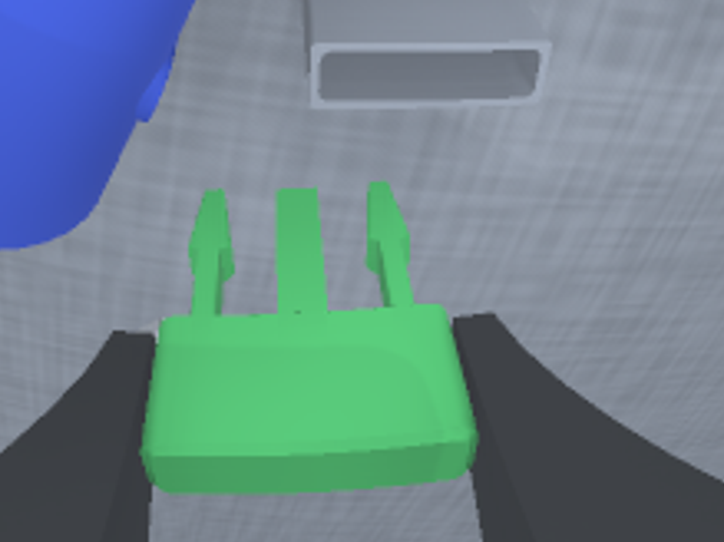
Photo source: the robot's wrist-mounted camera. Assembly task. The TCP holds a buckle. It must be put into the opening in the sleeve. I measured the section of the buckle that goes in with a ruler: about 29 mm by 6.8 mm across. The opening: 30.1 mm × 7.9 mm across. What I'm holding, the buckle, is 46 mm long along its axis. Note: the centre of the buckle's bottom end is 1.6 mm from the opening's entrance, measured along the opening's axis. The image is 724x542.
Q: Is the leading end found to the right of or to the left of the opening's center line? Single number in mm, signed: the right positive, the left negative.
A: -21.0
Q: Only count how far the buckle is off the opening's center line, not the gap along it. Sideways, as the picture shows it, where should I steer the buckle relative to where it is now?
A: Further right
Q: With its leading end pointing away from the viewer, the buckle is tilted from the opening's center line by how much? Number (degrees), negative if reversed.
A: +4
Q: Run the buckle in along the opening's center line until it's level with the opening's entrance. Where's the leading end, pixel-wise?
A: [296, 197]
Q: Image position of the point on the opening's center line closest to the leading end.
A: [433, 83]
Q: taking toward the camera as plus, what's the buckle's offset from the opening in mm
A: -17.7 mm
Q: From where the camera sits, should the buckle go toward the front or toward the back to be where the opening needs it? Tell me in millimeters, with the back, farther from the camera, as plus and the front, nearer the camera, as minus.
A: -17.7 mm
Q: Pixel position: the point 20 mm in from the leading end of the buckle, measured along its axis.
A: [302, 301]
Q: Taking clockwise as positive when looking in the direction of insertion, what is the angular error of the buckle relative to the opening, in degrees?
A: -4°
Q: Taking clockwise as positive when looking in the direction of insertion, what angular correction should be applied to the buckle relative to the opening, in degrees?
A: 4°
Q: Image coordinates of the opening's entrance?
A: [431, 76]
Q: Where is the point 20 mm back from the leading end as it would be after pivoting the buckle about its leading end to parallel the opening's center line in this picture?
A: [300, 308]
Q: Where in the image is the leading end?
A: [297, 204]
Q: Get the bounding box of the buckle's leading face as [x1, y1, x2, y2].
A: [204, 180, 388, 225]
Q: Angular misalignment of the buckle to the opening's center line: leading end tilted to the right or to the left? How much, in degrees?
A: 1° left
